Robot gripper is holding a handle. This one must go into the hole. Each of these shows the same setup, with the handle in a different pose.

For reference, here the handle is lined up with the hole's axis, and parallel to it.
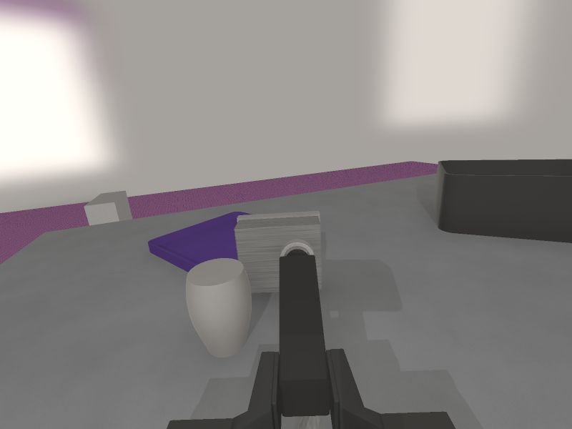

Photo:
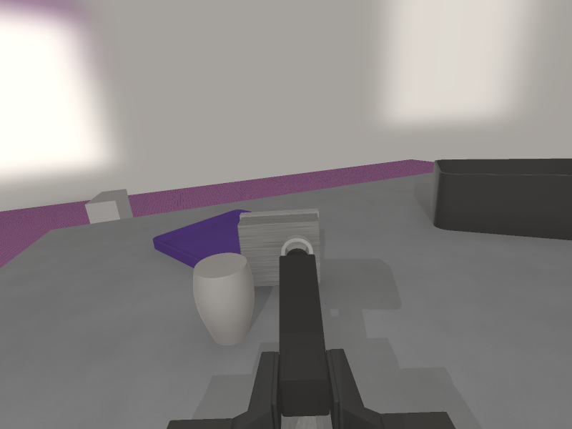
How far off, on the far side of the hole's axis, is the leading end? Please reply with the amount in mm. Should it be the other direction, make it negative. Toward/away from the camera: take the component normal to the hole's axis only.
-2.1
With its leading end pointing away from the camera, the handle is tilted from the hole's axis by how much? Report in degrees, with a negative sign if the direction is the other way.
0

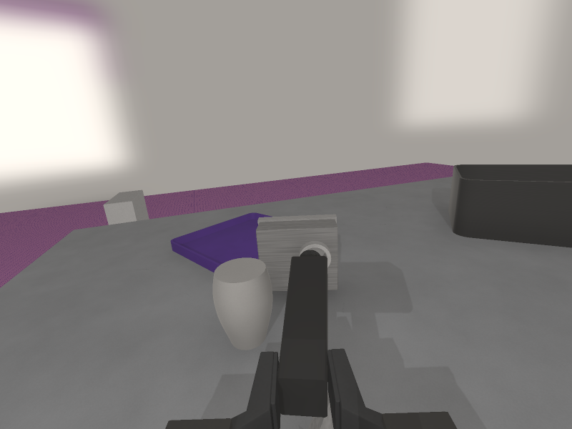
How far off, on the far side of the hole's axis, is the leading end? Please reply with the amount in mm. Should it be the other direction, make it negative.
-5.3
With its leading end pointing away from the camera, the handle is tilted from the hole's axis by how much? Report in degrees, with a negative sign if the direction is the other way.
0

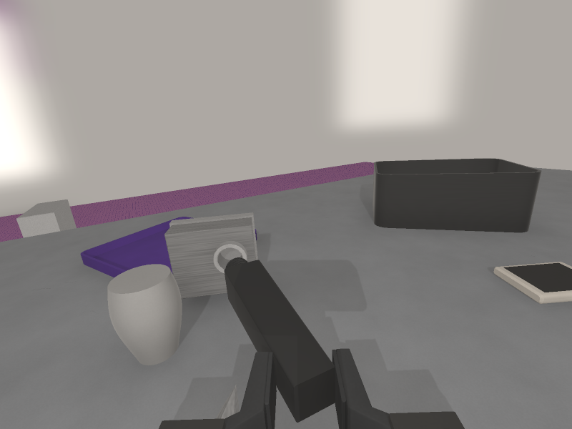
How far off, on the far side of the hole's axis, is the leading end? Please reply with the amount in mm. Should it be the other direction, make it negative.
-1.1
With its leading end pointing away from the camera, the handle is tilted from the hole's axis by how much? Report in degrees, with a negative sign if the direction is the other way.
+4

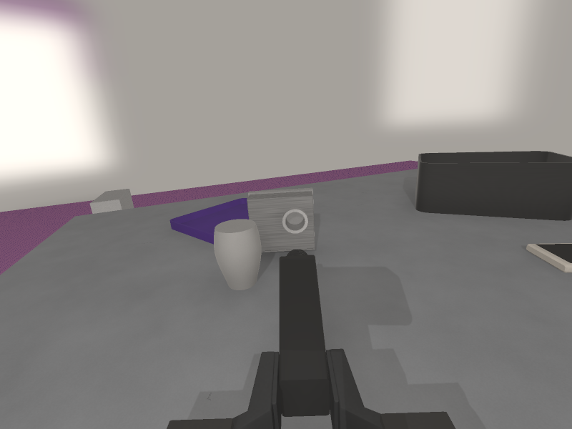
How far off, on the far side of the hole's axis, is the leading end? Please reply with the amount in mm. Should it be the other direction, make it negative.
+4.8
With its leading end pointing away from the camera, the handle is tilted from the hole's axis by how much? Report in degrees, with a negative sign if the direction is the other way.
0

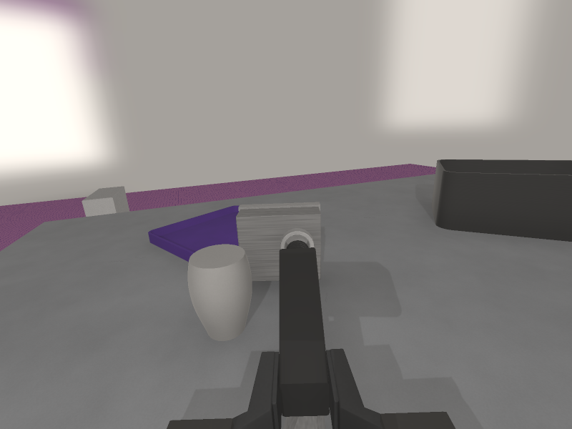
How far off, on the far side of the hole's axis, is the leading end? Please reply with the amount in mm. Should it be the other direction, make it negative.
-0.6
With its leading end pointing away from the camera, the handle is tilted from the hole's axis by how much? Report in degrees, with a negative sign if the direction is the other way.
-4

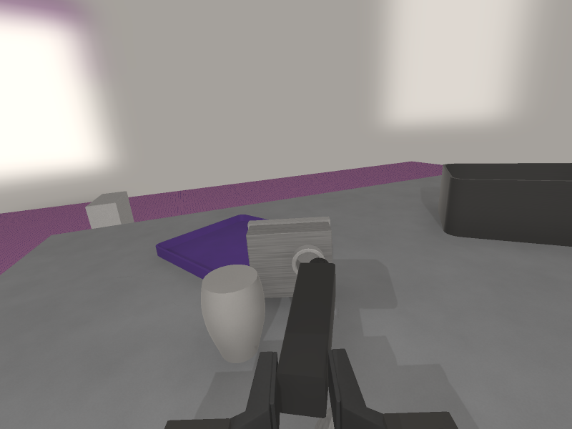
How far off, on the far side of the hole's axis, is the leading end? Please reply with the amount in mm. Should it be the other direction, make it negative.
+2.4
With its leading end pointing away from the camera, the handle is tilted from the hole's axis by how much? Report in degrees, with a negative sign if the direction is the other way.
+6

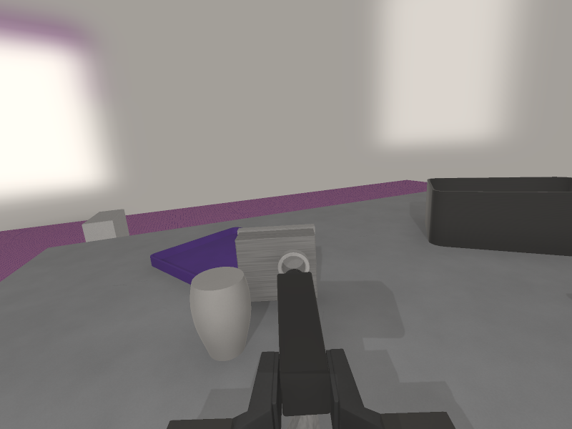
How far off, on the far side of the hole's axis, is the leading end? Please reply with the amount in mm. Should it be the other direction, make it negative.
+3.3
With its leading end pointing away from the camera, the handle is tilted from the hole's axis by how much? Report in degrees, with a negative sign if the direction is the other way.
+6
